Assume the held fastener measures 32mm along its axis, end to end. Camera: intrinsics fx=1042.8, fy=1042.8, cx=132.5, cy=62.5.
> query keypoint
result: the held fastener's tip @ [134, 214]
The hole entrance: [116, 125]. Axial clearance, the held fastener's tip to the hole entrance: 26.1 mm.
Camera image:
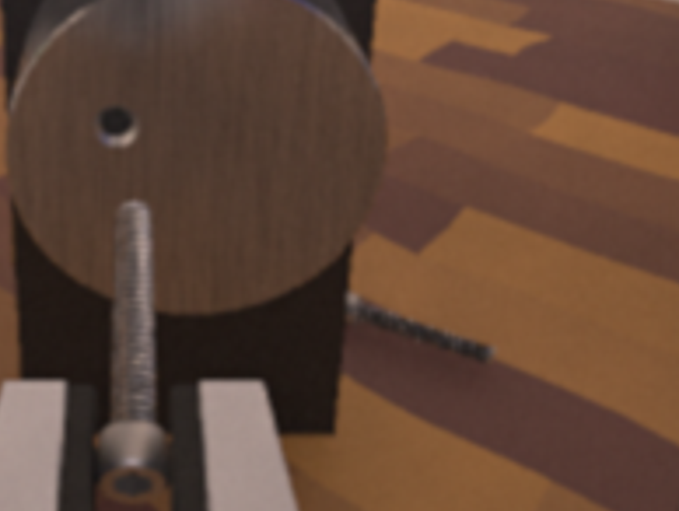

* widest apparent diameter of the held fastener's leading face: 36 px
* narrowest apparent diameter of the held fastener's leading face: 26 px
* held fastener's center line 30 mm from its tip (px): [133, 462]
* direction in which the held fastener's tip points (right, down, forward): [0.01, -0.58, 0.81]
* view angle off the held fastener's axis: 44°
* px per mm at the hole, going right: 7.6
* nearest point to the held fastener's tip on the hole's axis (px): [112, 232]
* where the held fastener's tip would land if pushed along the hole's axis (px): [134, 109]
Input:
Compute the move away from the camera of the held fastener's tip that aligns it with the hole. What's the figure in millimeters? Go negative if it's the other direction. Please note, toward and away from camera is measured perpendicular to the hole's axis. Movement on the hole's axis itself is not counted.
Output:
+2.4
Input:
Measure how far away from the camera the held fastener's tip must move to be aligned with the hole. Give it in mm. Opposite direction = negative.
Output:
+2.4
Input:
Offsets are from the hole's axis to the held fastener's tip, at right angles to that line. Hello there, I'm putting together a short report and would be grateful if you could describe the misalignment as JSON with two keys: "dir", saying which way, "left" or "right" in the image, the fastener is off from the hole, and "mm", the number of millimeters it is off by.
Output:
{"dir": "right", "mm": 2.4}
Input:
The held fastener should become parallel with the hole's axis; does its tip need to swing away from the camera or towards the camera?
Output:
away
